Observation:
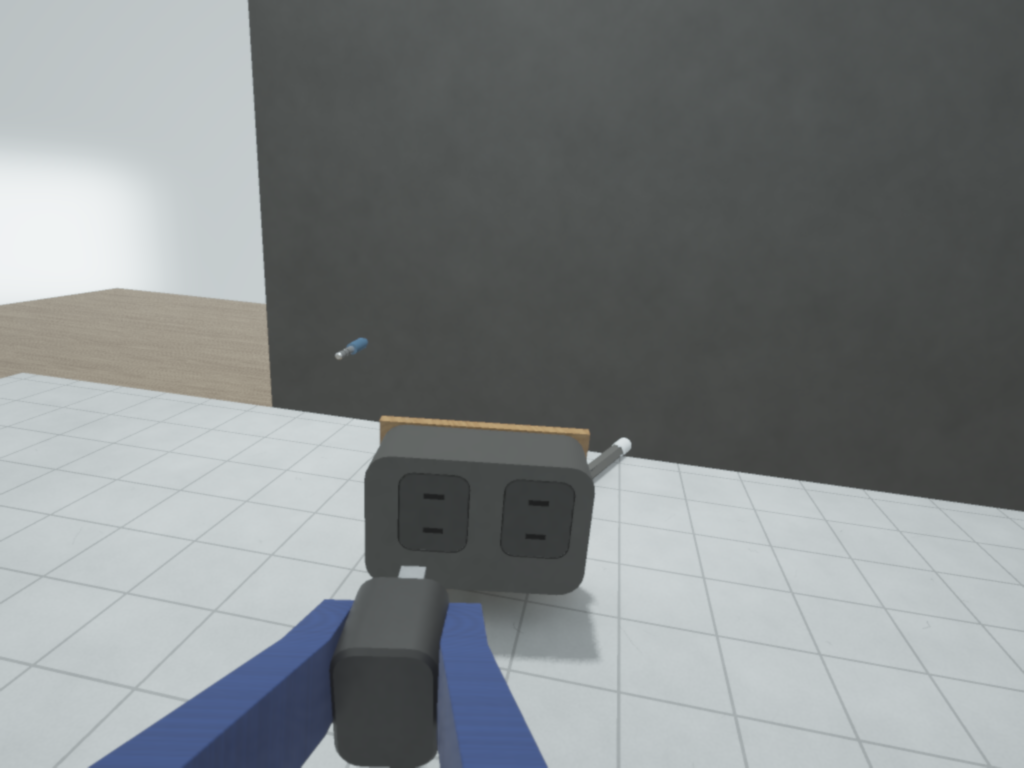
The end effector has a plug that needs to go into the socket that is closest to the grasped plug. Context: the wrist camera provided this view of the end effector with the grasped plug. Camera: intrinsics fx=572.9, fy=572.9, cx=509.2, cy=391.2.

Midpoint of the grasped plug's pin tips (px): x=414, y=588
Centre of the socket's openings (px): x=433, y=513
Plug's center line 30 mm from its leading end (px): x=393, y=677
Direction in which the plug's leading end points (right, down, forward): [-0.01, -0.31, 0.95]

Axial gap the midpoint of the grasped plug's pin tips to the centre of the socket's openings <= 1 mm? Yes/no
No
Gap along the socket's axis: 40 mm
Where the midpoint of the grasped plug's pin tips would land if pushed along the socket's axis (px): x=433, y=511
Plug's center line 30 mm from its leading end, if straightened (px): x=392, y=677

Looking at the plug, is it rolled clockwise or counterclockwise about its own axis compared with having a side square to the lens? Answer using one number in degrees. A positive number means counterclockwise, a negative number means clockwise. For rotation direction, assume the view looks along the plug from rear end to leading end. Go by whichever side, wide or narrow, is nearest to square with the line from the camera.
12

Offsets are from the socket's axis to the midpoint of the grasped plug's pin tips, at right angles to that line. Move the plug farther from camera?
Yes

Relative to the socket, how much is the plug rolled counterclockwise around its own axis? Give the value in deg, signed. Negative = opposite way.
2
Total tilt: 0°
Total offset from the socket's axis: 1 mm
